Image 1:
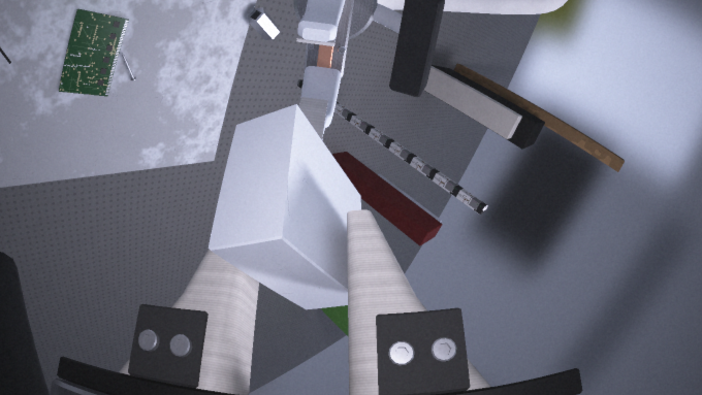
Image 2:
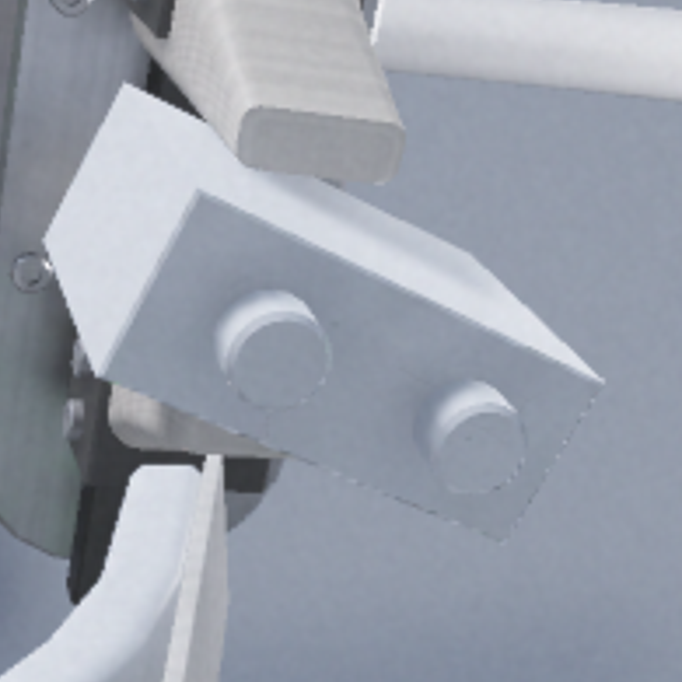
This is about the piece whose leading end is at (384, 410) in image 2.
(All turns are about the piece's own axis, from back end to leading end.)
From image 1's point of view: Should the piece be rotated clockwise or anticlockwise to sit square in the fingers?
Clockwise

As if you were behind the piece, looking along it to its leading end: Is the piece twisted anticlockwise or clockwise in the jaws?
Anticlockwise

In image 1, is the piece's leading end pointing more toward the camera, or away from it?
Away
